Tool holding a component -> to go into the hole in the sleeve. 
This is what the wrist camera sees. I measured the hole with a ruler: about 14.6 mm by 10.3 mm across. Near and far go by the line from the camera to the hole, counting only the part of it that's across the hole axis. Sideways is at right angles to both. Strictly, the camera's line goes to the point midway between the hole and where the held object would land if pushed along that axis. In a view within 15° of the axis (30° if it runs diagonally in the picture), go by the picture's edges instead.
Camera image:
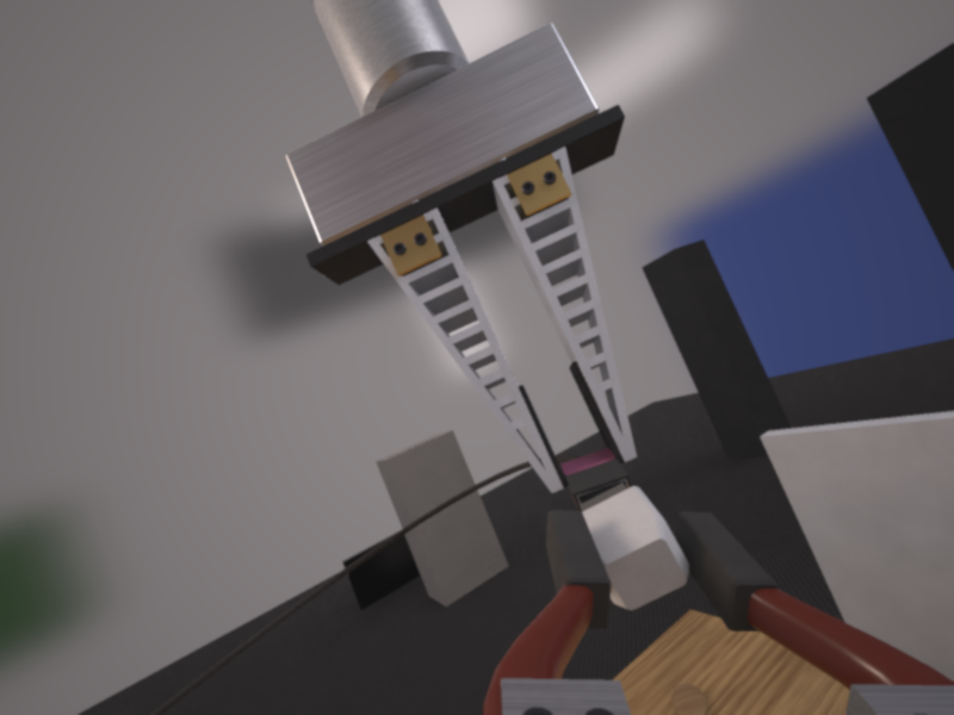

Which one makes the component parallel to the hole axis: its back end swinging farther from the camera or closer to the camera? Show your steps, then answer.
Tip at (609, 507)
30 mm back along its center line: (637, 558)
If it were straight, that would be at (642, 571)
The difference has a component of 13.5 px closer to the camera
At about 3.86 px/mm, that's 13.5 / 3.86 = 3.5 mm
Its back end leans asin(3.5 / 30) = 7° that way, so its tip points farther from the camera
=> farther
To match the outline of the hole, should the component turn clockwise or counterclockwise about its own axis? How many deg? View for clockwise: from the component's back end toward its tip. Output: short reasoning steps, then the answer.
Across its tip, its midline runs from (587, 518) to (630, 496)
Matched to the hole, that would run from (586, 515) to (632, 500)
So it's rolled about 9° counterclockwise
=> clockwise, 9 deg
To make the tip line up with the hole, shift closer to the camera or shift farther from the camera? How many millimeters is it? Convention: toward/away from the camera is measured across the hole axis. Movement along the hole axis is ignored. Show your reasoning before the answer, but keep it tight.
Tip at (609, 507), hole at (606, 503)
Gap along the axis ≈ 2.7 mm
Pushed straight in, it lands at (606, 503)
Its miss has a component of 0.3 px closer to the camera
Scale that way ≈ 3.07 px/mm
Offset = 0.3 / 3.07 = 0.1 mm
=> farther, 0.1 mm
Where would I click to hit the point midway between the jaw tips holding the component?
(628, 530)
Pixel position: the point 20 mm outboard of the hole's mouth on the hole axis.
(626, 541)
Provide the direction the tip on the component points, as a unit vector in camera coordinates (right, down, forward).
[0.06, -0.08, 0.99]
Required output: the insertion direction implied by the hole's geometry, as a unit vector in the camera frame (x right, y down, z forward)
[0.01, -0.19, 0.98]
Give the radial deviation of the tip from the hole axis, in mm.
0.1 mm
